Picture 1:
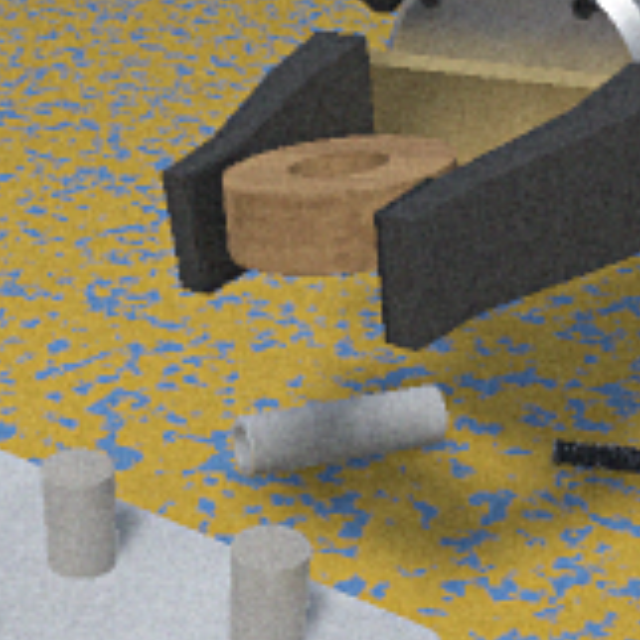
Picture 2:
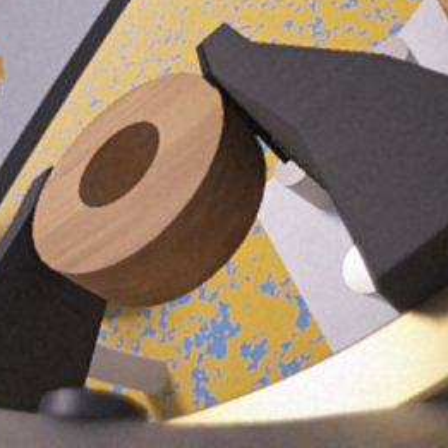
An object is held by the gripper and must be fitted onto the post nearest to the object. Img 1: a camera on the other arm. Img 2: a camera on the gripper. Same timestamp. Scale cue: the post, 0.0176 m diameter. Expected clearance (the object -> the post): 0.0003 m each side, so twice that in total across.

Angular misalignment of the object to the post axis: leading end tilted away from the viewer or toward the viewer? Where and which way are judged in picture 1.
toward
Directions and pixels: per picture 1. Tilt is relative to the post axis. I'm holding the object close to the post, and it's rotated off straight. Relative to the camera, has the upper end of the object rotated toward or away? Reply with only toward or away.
away
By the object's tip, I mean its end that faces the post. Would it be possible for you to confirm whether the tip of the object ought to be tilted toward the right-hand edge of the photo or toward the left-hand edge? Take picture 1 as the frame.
It ought to be tilted toward the left-hand edge.
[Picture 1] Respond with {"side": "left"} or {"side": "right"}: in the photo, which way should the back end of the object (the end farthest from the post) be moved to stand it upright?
{"side": "right"}
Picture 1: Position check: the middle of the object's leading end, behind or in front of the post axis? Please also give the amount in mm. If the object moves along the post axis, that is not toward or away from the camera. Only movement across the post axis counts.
3.2 mm in front
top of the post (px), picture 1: [270, 547]
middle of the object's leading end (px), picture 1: [342, 240]
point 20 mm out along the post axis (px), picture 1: [274, 469]
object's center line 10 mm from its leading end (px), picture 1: [339, 185]
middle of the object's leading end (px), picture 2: [166, 204]
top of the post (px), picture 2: [369, 264]
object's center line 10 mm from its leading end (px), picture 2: [131, 175]
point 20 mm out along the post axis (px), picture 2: [338, 245]
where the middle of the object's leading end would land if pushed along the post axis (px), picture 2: [347, 294]
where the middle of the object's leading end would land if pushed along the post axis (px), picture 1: [317, 558]
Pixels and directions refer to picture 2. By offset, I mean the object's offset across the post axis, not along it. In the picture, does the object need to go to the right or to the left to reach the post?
It needs to go to the right.
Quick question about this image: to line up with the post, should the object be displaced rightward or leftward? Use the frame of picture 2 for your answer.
It should be displaced rightward.
